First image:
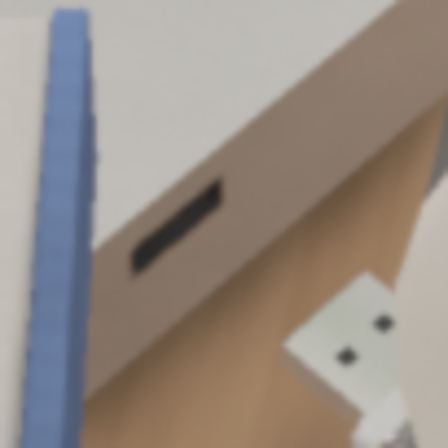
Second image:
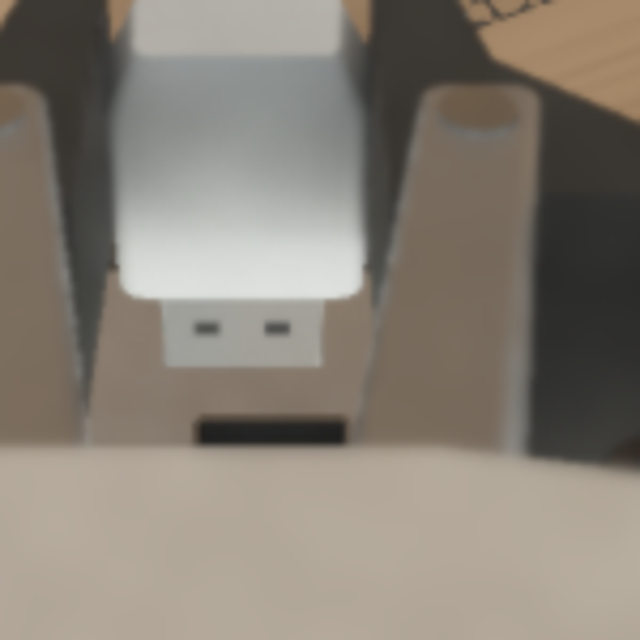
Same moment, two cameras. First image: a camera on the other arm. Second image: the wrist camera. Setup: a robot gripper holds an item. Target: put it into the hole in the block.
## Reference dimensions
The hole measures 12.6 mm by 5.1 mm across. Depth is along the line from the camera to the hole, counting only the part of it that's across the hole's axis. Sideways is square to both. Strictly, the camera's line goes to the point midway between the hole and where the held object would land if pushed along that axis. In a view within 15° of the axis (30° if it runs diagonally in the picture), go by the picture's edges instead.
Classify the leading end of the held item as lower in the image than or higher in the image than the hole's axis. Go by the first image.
Higher
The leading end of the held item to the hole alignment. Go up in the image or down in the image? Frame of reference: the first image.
Down
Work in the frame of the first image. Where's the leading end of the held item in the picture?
x=323, y=318
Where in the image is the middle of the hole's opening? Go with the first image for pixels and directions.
x=176, y=227
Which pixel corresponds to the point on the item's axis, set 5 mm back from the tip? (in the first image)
x=360, y=348
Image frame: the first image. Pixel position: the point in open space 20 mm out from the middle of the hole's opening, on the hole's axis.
x=317, y=344
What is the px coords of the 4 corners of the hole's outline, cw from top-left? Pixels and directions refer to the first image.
x=131, y=250, x=220, y=176, x=221, y=204, x=133, y=278
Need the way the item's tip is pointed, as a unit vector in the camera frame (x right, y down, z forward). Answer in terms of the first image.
[-0.72, -0.52, 0.46]
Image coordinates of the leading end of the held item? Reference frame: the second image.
x=243, y=342
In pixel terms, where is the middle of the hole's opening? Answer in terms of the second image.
x=272, y=449
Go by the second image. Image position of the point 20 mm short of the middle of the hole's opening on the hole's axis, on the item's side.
x=271, y=321
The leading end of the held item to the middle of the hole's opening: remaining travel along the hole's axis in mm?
18.8 mm
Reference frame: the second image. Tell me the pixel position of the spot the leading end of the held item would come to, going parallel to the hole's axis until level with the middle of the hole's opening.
x=246, y=460
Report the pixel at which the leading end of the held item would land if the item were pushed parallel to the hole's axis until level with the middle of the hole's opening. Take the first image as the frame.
x=192, y=208
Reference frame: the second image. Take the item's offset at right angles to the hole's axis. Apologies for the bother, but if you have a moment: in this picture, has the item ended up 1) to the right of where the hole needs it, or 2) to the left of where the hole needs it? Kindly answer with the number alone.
2
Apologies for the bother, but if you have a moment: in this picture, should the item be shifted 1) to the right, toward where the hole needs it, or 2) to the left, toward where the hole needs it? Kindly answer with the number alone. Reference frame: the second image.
1
